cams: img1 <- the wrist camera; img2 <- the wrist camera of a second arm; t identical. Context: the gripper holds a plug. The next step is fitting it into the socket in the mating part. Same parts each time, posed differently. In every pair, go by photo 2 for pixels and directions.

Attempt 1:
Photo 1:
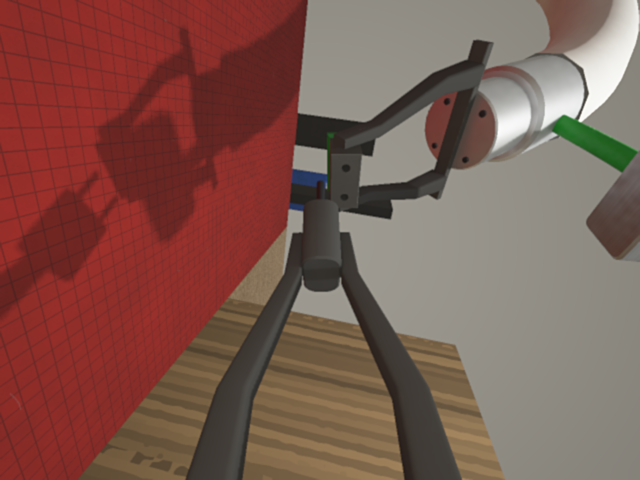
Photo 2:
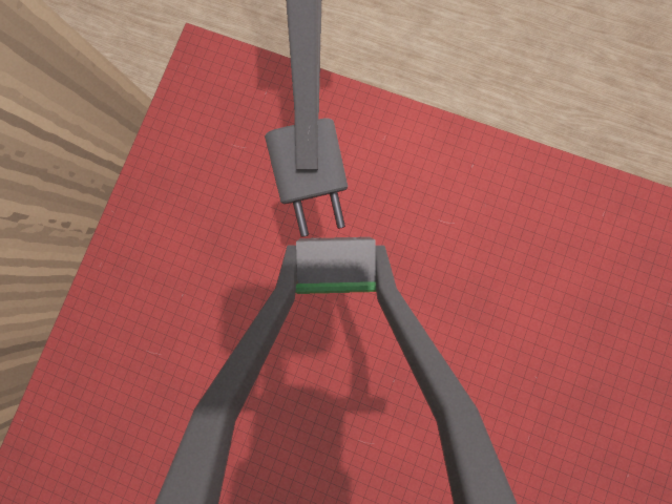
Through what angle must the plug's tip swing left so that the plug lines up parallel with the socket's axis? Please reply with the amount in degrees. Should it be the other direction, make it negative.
12
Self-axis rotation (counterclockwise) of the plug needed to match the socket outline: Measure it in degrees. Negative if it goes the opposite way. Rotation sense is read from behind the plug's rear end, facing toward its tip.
0
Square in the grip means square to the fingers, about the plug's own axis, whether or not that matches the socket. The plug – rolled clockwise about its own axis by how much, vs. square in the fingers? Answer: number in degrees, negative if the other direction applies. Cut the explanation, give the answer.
0
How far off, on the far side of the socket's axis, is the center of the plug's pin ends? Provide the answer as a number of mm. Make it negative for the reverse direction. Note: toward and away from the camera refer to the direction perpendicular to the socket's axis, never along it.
14
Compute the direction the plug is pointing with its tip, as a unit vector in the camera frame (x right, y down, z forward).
[0.22, 0.97, 0.12]
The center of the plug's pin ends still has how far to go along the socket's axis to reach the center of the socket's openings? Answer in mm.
2 mm

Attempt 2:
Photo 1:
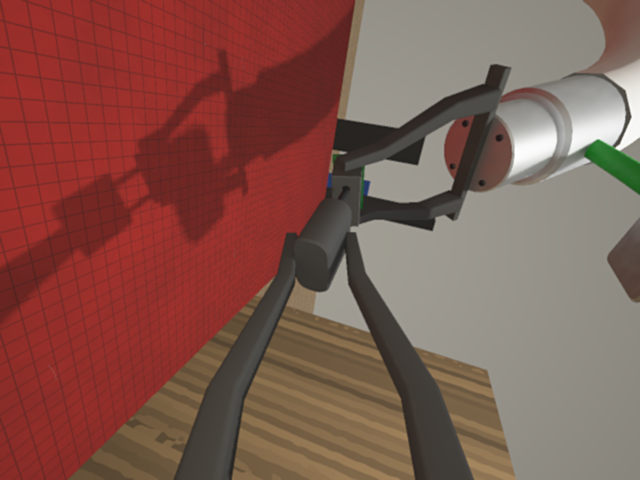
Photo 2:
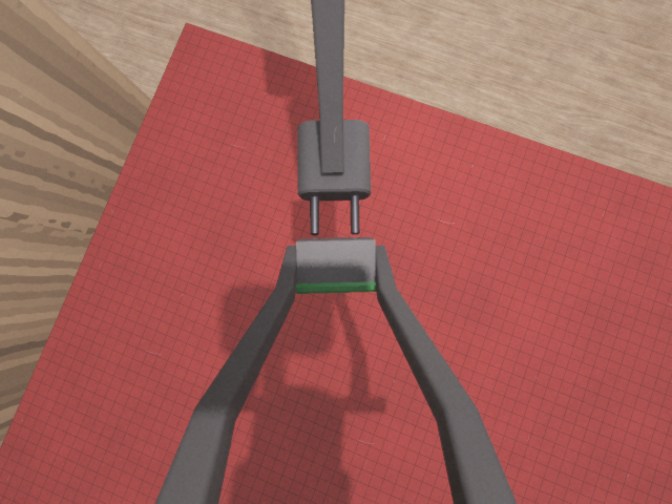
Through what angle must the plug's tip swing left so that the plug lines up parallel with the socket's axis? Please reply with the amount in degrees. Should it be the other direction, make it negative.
0
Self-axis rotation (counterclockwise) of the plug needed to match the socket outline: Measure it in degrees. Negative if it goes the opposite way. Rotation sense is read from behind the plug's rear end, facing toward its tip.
2
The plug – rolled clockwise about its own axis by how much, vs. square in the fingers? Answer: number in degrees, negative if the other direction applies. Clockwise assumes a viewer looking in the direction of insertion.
0
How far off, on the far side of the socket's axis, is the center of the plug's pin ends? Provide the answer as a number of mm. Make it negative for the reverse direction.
0
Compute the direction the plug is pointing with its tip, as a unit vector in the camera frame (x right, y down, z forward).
[0.01, 0.99, -0.11]
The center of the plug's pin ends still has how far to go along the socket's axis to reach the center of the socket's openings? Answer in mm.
2 mm

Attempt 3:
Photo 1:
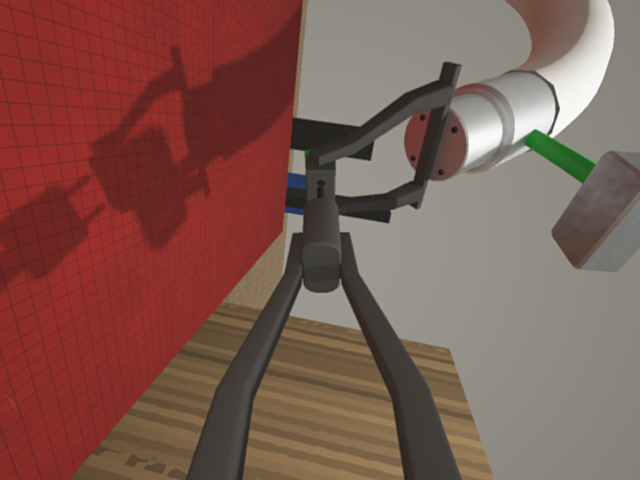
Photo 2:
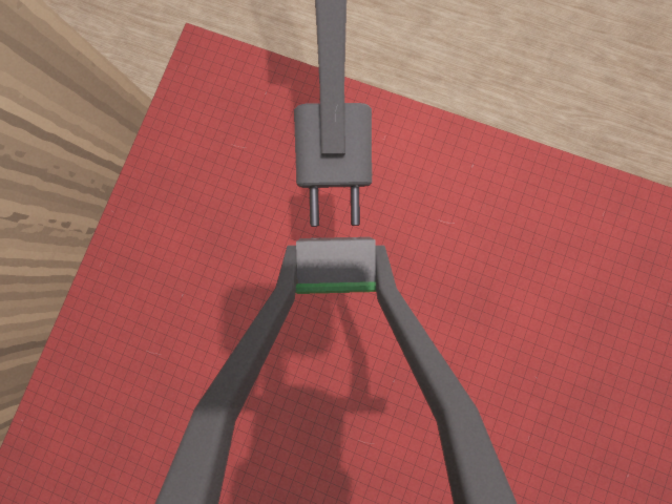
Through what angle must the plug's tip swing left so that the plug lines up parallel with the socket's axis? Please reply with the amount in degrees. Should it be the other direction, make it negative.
0
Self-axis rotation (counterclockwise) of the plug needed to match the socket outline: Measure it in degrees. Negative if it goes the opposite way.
0
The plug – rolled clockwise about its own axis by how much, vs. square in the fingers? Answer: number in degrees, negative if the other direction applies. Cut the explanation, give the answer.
0
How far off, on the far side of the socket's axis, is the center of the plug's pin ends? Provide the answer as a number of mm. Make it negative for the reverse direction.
0
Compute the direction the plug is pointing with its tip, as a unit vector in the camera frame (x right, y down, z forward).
[0.02, 0.99, 0.12]
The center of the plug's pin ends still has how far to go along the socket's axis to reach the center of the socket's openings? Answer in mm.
6 mm

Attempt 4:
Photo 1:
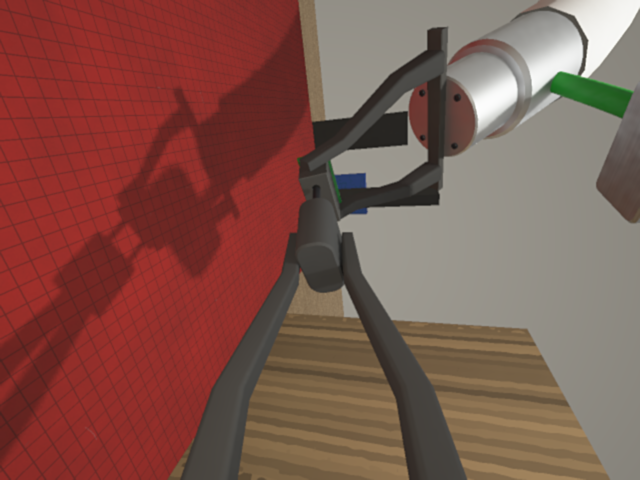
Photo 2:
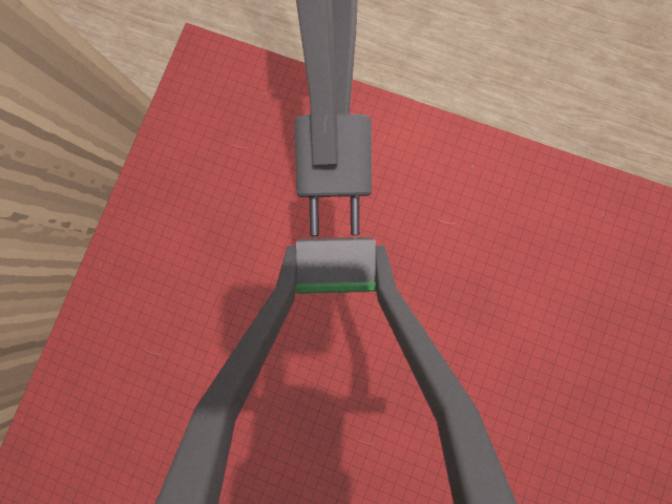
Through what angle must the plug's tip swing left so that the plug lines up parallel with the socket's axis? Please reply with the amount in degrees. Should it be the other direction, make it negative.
0
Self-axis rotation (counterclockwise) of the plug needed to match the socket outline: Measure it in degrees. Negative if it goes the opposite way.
0
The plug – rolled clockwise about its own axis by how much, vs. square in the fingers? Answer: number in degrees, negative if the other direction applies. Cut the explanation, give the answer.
-14
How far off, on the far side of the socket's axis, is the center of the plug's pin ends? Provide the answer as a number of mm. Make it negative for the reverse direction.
0
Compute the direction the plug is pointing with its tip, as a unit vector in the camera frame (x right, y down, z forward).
[0.02, 0.99, 0.11]
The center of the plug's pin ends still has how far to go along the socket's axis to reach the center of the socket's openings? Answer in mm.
1 mm

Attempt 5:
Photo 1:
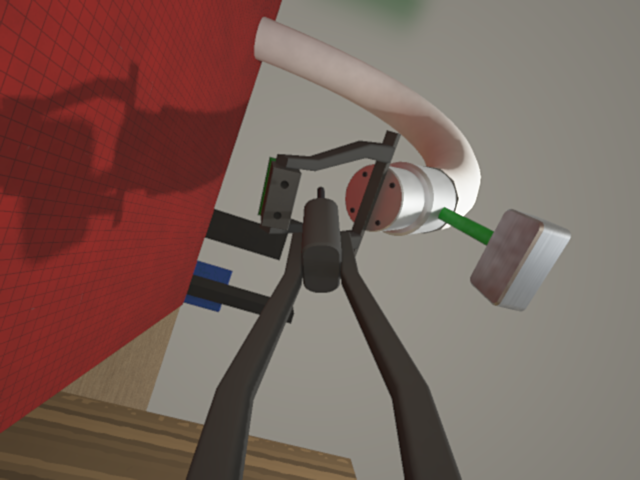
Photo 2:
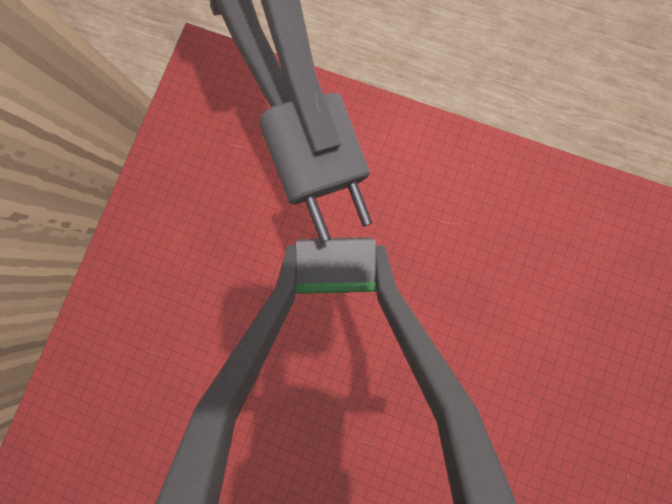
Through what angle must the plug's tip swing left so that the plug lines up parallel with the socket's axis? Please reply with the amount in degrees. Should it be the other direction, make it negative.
20
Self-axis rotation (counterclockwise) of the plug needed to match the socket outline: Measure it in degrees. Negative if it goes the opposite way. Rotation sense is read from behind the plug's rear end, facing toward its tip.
-18
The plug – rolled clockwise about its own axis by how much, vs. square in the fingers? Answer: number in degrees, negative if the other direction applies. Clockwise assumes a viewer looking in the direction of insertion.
0
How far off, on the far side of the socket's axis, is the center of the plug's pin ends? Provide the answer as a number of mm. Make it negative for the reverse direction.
-22
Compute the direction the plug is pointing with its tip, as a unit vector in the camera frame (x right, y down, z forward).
[0.36, 0.93, 0.03]
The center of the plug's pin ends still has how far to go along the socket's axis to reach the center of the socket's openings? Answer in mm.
4 mm
